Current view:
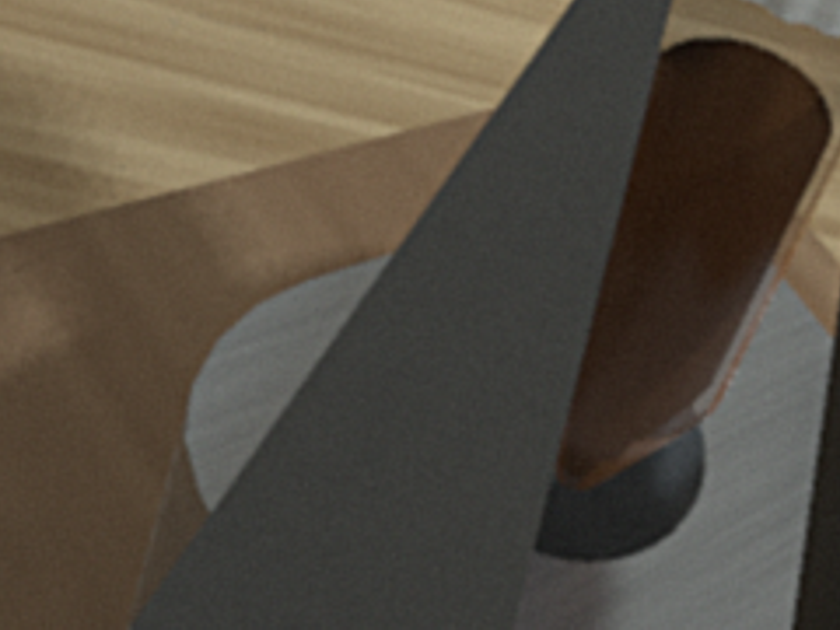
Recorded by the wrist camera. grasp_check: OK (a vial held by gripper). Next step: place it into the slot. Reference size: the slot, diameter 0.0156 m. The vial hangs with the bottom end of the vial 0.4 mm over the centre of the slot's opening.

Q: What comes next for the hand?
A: Shift the vial 2 mm further from the camera. Then slide it straight in.

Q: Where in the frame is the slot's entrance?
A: (582, 441)

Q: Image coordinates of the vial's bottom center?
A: (577, 468)

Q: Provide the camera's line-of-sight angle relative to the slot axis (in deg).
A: 39°

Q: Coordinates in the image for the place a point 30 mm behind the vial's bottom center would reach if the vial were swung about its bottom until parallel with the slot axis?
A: (746, 94)
